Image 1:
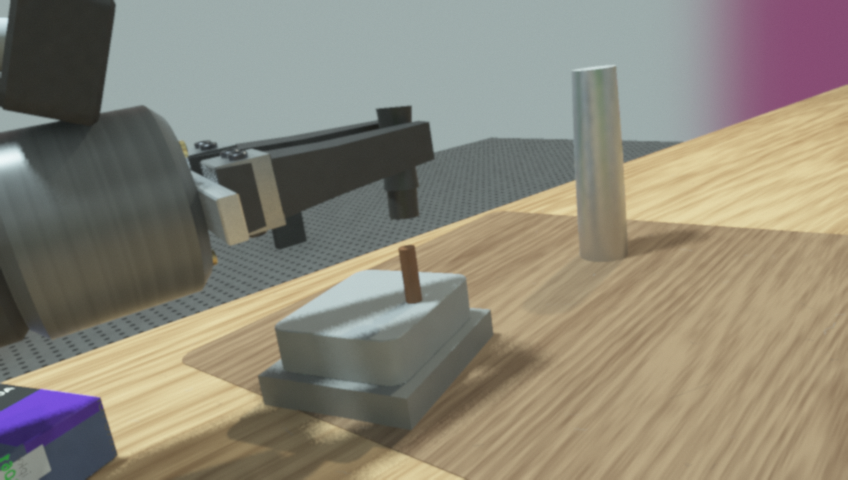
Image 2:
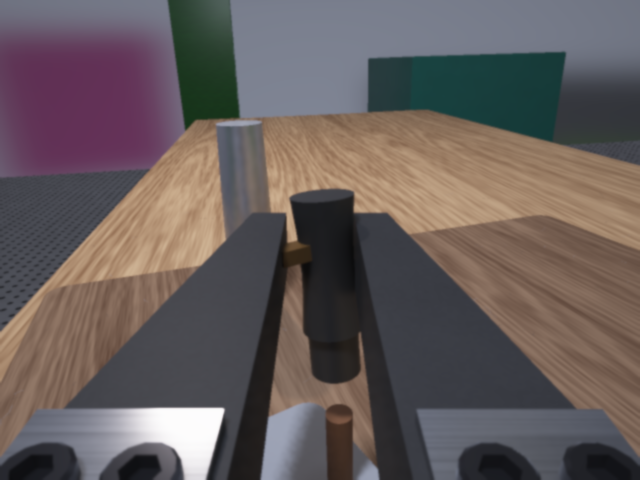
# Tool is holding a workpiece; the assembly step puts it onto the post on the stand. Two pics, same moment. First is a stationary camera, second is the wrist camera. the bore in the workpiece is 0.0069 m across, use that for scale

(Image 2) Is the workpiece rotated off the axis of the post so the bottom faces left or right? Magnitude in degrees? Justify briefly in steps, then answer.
Bottom at (336, 370)
30 mm back along its center line: (326, 246)
If it were straight, that would be at (333, 249)
The difference has a component of 8.0 px left
At about 4.79 px/mm, that's 8.0 / 4.79 = 1.7 mm
Its tail end leans asin(1.7 / 30) = 3° that way, so its bottom points right
Final answer: 3° right
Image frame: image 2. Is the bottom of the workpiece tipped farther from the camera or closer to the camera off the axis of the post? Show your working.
Bottom at (336, 370)
30 mm back along its center line: (326, 246)
If it were straight, that would be at (333, 249)
The difference has a component of 4.3 px farther from the camera
At about 1.82 px/mm, that's 4.3 / 1.82 = 2.4 mm
Its tail end leans asin(2.4 / 30) = 5° that way, so its bottom points closer to the camera
Final answer: Closer
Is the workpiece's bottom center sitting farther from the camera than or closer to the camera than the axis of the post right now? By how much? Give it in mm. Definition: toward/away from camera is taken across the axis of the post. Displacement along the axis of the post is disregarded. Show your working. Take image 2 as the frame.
Image 2: bottom at (336, 370), post at (339, 413)
Image 1: bottom at (404, 217), post at (406, 247)
Let g be the gap along the axis, d the offset away from image 2's camera, and s the offset to the right in image 2
s ≈ -0.5 mm
In image 2 it looks 9.4 mm out along the axis: 0.74 g + 0.67 d = 9.4
In image 1 it looks 0.8 mm across the axis (right is positive): 0.9 d + 0.44 s = 0.8
Solving: g = 11.7 mm, d = 1.1 mm
Final answer: 1.1 mm farther
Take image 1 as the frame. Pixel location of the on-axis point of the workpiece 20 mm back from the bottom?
(399, 164)
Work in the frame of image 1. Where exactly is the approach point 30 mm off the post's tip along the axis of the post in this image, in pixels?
(395, 170)
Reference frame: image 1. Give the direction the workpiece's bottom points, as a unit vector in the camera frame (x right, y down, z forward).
[0.09, 0.98, 0.19]
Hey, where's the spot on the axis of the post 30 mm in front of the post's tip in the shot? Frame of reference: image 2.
(337, 302)
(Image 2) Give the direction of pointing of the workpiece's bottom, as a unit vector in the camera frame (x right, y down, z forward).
[0.08, 0.95, 0.29]
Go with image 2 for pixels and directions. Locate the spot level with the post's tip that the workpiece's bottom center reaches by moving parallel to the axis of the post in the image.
(337, 410)
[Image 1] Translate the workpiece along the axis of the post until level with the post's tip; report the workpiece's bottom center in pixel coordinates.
(408, 246)
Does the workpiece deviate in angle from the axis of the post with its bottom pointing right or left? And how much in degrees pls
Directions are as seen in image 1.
3° left
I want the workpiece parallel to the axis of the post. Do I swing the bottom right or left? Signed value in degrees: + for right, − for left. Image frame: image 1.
3
